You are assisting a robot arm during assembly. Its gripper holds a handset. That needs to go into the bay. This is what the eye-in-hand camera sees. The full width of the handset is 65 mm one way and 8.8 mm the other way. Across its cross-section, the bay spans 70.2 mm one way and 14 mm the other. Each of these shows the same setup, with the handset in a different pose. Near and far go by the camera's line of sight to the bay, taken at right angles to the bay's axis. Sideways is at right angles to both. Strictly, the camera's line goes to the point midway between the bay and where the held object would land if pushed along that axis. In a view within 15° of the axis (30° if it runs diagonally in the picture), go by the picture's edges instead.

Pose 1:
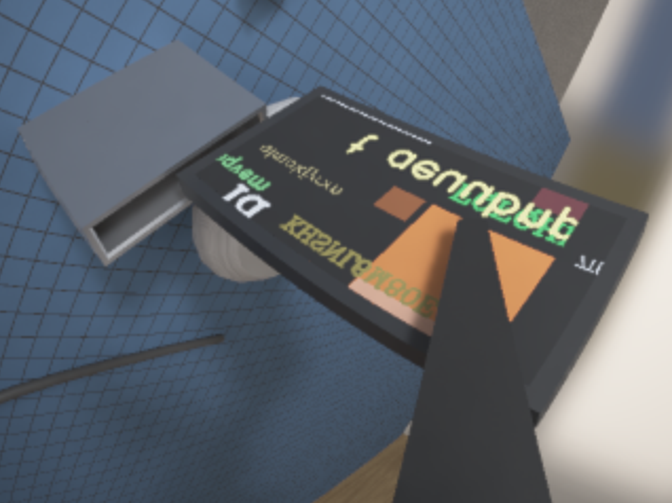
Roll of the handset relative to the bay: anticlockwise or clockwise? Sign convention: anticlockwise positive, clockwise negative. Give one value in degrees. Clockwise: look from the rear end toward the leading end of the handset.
-2

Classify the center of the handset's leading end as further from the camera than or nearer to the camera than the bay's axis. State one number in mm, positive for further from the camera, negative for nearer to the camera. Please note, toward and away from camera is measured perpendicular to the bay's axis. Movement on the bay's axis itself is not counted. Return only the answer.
+10.4

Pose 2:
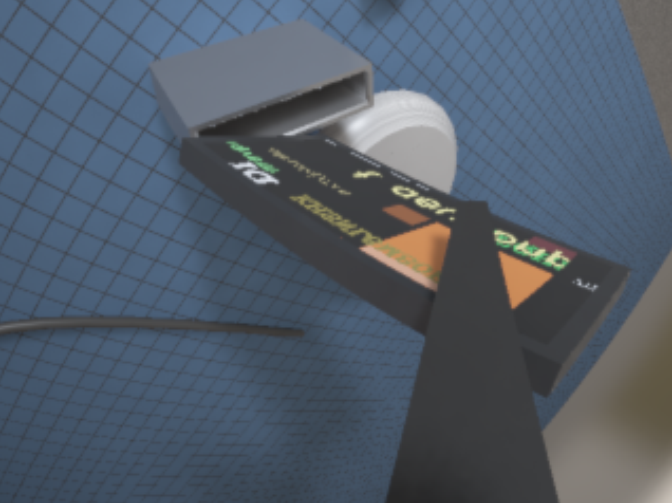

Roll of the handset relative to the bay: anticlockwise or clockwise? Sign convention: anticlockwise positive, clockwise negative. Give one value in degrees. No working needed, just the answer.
-27

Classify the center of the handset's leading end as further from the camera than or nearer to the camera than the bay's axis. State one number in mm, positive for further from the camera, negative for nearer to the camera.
-5.6

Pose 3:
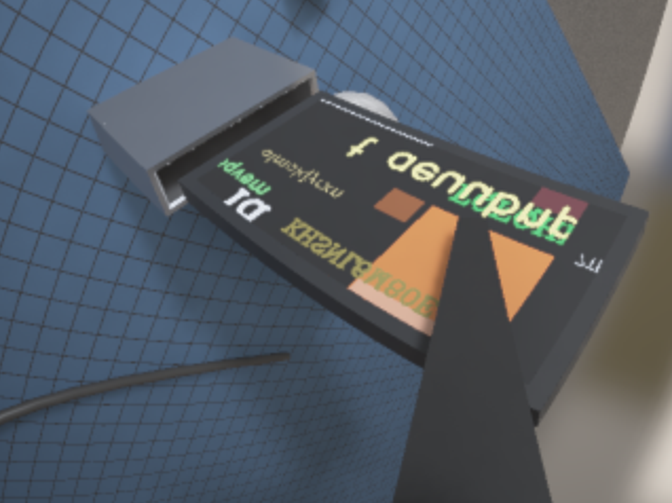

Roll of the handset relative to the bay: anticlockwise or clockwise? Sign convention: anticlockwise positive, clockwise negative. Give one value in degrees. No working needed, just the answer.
0

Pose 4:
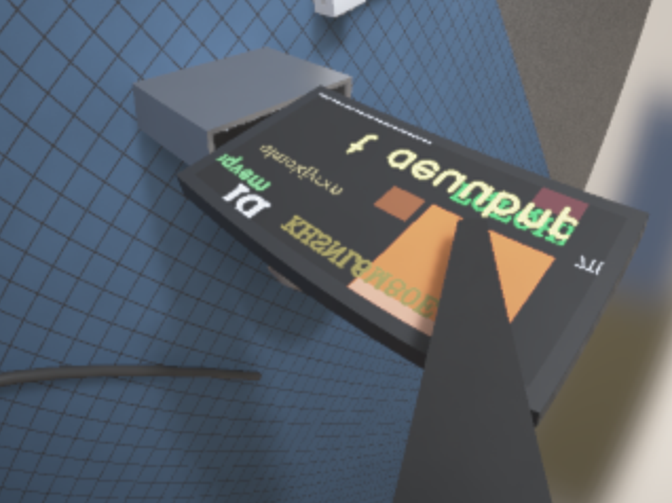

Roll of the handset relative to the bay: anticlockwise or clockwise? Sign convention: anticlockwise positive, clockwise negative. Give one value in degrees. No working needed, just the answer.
+13

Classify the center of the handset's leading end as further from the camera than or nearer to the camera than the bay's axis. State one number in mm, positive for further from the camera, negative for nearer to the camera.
-24.4

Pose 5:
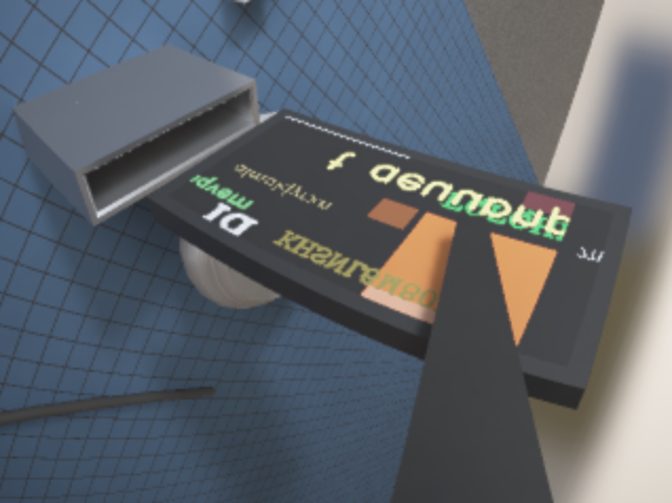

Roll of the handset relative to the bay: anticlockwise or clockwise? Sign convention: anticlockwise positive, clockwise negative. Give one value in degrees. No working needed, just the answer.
0

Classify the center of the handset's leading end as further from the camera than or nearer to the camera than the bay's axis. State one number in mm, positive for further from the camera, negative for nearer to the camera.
+8.1

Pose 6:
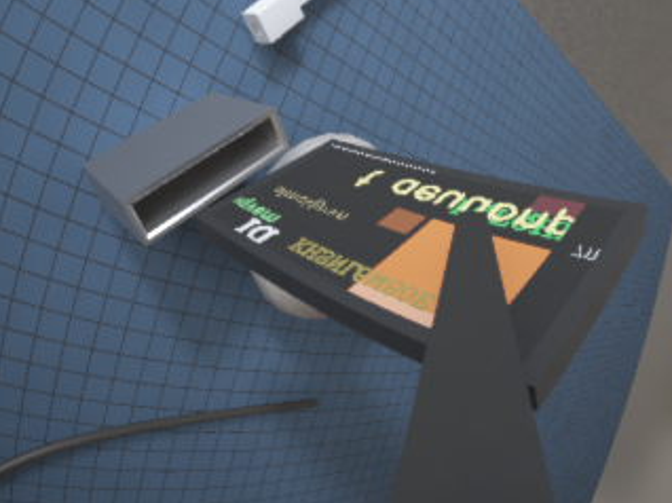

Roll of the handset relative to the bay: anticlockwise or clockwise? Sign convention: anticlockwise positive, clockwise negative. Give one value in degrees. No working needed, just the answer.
-6

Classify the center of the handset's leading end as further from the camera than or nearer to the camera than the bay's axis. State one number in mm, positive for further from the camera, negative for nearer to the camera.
+8.4

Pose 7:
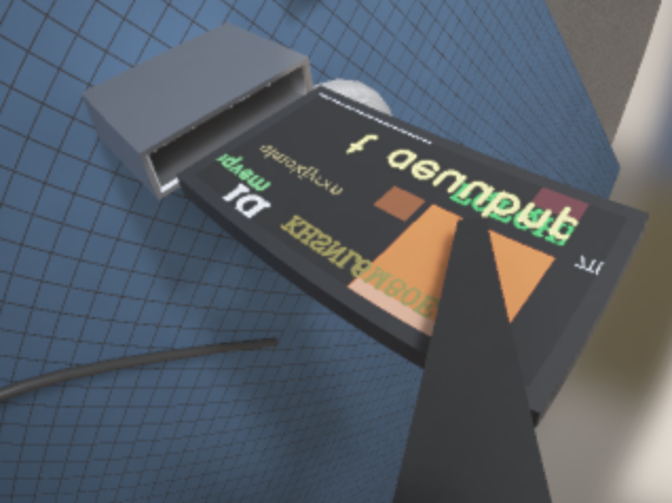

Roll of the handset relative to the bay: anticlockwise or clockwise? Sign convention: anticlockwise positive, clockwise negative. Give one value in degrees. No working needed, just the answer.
0

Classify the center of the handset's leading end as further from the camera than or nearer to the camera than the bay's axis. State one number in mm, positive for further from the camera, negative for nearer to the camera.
0.0

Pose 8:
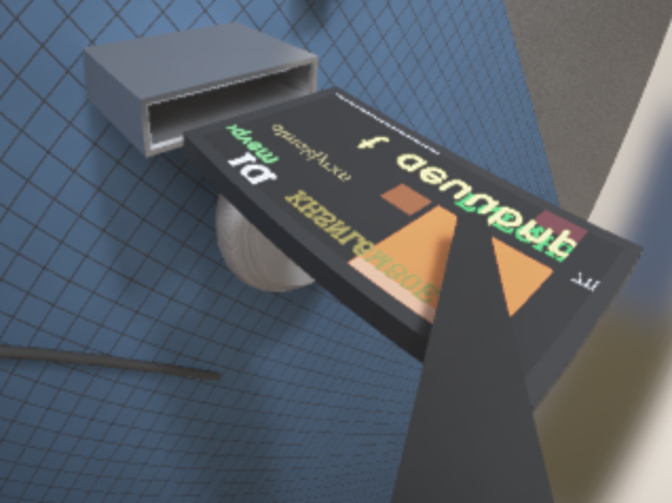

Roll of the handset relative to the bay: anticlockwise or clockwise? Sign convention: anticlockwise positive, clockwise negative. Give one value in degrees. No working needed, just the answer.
+1

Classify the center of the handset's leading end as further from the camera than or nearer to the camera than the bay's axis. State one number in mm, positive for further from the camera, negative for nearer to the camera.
+4.5
